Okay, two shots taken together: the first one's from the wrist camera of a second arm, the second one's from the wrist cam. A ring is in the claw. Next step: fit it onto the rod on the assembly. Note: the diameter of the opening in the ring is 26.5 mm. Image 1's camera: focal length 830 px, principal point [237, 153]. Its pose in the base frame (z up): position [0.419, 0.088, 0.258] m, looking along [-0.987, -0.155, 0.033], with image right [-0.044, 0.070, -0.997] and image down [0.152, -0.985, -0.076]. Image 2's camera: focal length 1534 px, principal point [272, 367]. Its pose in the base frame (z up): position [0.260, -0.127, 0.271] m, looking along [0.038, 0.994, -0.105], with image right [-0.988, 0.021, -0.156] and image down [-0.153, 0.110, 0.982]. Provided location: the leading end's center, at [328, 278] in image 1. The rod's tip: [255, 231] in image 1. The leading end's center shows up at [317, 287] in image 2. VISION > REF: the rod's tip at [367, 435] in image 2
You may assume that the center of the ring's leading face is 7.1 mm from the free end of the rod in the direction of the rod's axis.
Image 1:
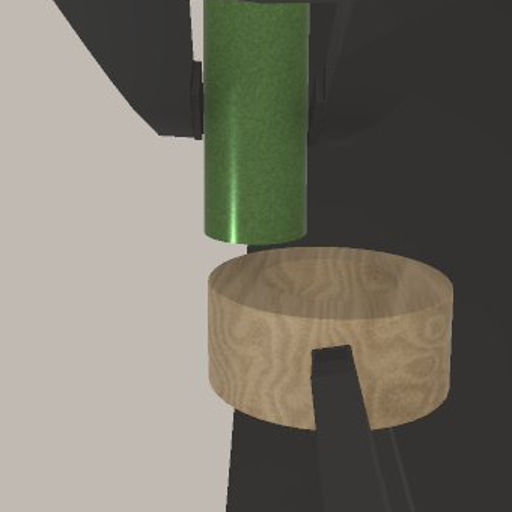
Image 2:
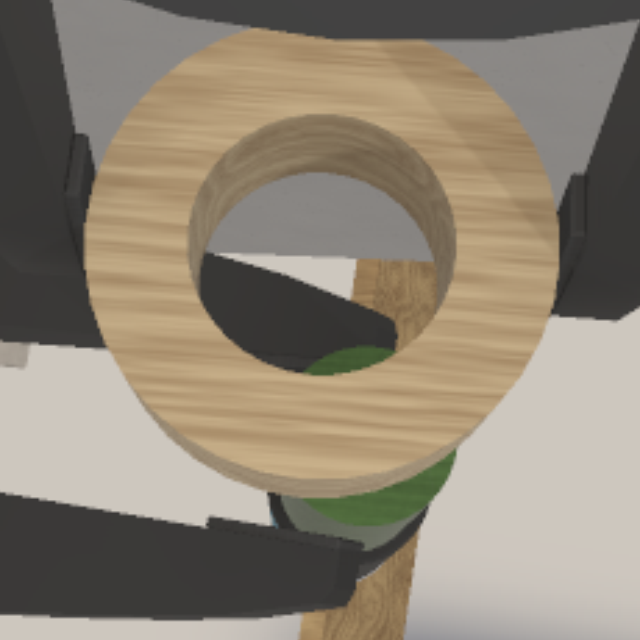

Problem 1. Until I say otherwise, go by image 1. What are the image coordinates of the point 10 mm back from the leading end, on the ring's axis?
[327, 327]
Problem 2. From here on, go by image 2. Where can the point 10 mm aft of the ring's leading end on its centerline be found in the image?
[319, 266]
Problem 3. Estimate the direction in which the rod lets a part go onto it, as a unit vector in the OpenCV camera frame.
[0.01, 0.18, 0.98]
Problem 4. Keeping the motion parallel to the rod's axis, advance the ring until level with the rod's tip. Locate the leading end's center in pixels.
[316, 301]
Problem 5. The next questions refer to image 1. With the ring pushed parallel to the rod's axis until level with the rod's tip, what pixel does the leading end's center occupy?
[329, 242]
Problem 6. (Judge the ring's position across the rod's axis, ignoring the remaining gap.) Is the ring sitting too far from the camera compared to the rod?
No
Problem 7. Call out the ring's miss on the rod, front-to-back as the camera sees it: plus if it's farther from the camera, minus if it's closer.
-7.7 mm
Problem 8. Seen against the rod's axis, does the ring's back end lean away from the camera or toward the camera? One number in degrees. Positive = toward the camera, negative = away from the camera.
0
